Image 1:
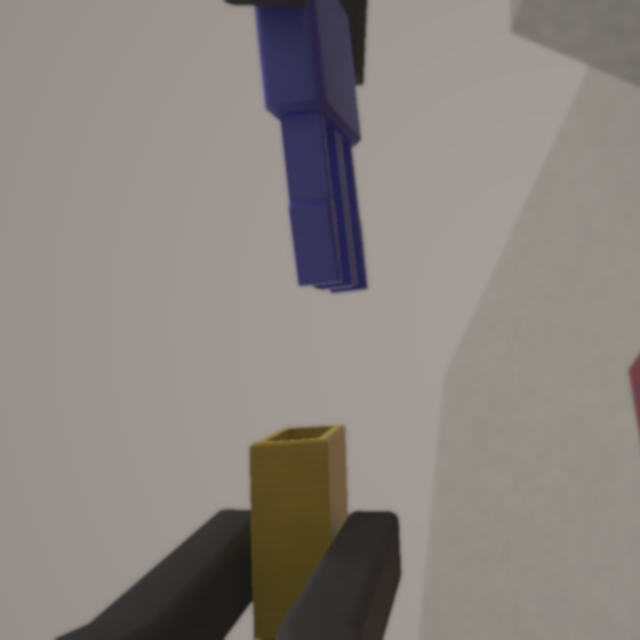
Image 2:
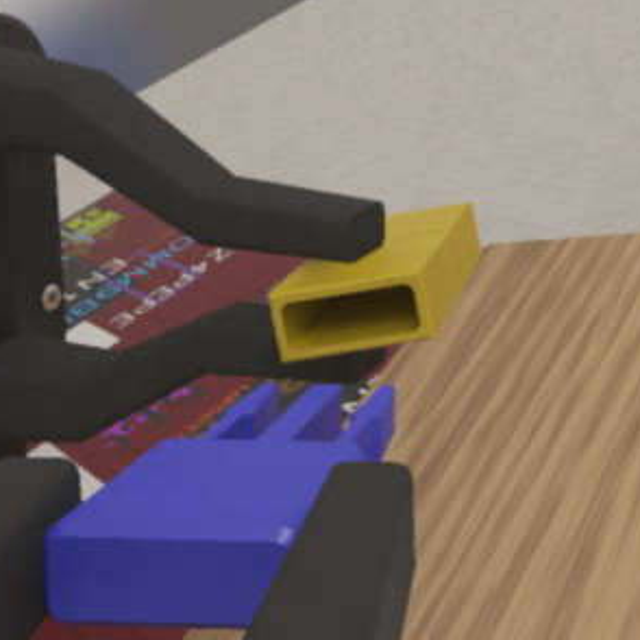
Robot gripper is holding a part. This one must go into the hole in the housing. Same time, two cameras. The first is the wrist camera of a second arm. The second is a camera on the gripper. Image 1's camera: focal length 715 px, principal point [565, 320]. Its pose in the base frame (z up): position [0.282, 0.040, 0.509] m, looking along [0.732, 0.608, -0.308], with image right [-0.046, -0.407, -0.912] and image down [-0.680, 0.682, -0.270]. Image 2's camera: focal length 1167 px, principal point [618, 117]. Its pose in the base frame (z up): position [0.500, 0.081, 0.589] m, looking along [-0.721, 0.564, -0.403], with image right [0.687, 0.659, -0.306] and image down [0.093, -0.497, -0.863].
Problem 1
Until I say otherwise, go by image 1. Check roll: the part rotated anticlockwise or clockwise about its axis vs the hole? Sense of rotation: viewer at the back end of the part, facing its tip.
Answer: clockwise
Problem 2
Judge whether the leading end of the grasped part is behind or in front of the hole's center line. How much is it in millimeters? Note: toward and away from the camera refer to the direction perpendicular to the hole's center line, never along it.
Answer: 1.2 mm behind
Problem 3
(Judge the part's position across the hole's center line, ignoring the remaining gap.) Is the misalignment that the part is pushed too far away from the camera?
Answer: Yes
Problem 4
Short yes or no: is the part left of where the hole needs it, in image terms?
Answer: No
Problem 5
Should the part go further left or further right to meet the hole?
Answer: left
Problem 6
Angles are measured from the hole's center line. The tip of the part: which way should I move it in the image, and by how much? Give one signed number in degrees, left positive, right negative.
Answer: 4.5°
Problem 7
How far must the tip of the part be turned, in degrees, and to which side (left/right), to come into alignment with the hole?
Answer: 4.5 degrees, left
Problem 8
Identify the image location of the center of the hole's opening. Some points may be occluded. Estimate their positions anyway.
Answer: [302, 432]
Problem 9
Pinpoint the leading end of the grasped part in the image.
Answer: [335, 287]
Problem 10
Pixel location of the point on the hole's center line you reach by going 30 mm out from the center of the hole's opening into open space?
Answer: [297, 240]
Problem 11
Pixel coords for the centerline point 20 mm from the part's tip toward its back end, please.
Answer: [322, 165]
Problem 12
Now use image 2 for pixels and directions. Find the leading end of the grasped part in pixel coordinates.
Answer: [329, 408]
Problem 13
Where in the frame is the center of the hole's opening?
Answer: [350, 317]
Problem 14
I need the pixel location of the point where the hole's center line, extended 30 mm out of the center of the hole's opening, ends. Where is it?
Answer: [288, 391]
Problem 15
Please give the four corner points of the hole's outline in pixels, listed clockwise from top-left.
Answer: [278, 304], [412, 282], [421, 330], [289, 352]
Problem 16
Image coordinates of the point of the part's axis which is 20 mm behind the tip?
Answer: [279, 462]
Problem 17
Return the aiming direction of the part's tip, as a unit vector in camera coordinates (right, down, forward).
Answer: [0.03, -0.05, 1.00]
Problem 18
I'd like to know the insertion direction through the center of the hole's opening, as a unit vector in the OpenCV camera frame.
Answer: [0.02, -0.13, 0.99]
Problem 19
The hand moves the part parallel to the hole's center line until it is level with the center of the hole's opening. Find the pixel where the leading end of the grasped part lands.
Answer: [370, 350]
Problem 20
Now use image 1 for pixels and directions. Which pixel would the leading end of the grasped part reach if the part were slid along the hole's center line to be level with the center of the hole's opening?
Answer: [340, 429]
